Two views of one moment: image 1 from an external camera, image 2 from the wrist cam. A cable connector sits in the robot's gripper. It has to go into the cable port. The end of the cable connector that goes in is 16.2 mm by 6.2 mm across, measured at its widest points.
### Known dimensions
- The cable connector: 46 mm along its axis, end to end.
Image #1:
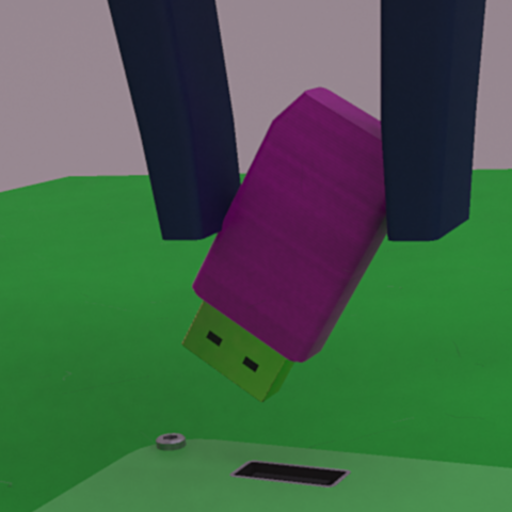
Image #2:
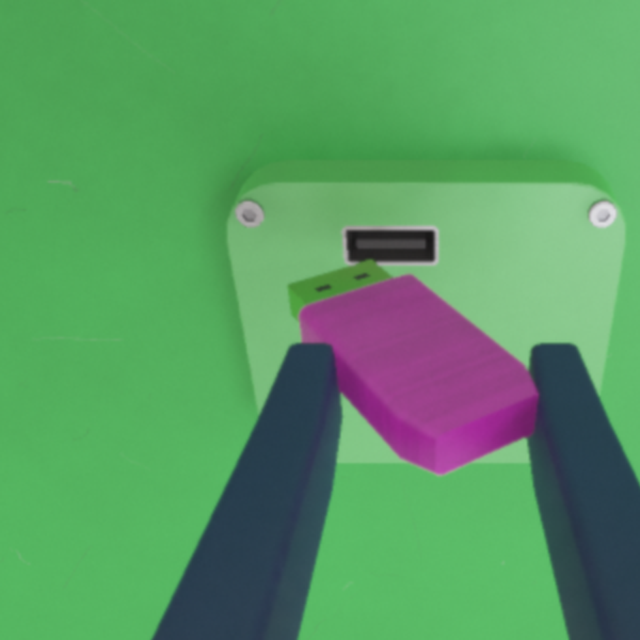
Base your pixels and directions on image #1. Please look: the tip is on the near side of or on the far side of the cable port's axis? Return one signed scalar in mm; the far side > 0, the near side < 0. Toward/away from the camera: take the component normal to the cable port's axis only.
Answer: 4.8
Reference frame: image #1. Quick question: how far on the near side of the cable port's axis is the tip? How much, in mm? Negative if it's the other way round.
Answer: -4.8
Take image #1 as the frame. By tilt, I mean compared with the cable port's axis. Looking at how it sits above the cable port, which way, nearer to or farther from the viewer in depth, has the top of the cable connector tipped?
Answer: Toward the viewer
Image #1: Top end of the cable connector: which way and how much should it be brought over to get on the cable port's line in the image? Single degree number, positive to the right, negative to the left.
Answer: -28°
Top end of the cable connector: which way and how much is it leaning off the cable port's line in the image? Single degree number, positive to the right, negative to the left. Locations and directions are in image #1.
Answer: 28°
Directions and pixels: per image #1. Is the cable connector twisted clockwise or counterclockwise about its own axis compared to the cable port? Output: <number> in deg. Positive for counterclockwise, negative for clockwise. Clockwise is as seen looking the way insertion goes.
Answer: 0
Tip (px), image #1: x=229, y=368
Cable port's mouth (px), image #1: x=289, y=473
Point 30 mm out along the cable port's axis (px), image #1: x=276, y=287
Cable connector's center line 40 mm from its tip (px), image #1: x=342, y=153
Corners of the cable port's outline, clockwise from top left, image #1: x=232, y=475, x=251, y=461, x=347, y=471, x=330, y=486
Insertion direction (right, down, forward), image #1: [0.09, 0.98, 0.20]
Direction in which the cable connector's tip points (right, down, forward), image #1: [-0.37, 0.80, 0.47]
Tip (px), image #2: x=331, y=286
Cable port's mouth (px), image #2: x=390, y=245
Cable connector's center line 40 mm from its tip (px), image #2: x=463, y=411
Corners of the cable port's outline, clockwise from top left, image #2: x=345, y=229, x=435, y=229, x=435, y=262, x=347, y=262
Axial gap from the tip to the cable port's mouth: 16.4 mm
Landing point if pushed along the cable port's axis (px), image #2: x=340, y=243
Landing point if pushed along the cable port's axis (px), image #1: x=237, y=466
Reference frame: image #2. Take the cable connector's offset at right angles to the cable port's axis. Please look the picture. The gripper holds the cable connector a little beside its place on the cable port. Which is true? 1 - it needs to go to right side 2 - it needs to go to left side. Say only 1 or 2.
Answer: 1
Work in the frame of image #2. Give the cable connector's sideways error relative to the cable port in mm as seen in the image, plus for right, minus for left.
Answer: -9.4 mm
